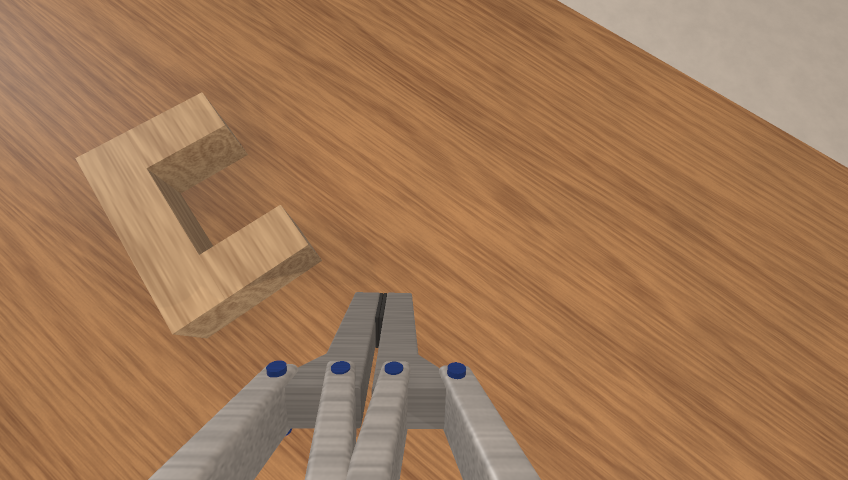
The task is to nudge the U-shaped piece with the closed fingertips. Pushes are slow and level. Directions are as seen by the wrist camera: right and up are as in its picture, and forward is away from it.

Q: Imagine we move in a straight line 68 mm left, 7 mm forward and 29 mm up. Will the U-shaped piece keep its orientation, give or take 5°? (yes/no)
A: yes
